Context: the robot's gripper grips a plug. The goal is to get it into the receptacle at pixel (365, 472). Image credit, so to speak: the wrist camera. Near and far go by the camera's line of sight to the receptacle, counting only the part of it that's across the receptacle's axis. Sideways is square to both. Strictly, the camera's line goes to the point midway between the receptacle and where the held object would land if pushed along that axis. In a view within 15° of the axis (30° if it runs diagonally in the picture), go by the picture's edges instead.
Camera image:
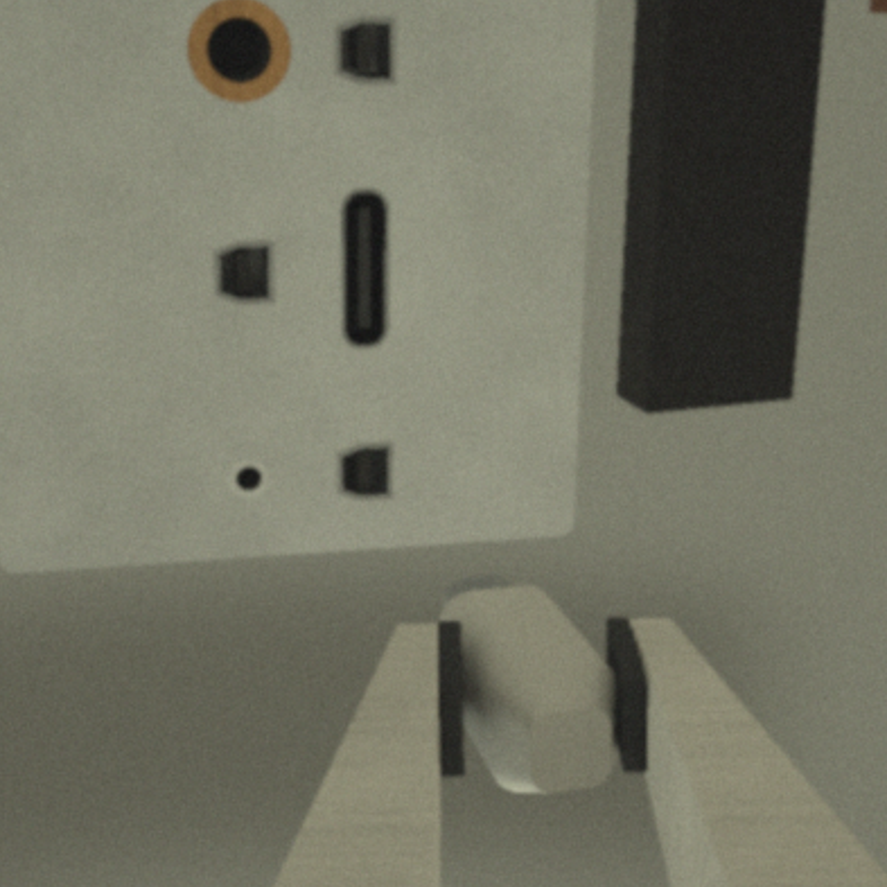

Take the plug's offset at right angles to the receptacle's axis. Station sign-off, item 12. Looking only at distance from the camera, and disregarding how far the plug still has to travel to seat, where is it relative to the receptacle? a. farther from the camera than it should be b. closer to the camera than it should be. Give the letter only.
b
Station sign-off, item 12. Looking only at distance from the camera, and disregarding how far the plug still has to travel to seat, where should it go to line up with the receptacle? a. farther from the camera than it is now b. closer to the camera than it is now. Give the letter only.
a
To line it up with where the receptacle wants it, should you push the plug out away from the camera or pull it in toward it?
Push out
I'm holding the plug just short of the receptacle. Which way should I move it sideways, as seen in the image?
Left.
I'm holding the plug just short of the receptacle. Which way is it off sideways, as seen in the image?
Right.
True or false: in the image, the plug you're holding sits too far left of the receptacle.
False
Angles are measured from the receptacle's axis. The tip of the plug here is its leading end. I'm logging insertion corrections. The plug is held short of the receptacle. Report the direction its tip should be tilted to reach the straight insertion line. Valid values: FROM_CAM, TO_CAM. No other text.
TO_CAM
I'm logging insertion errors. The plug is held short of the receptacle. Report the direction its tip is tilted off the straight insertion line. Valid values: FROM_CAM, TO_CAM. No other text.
FROM_CAM
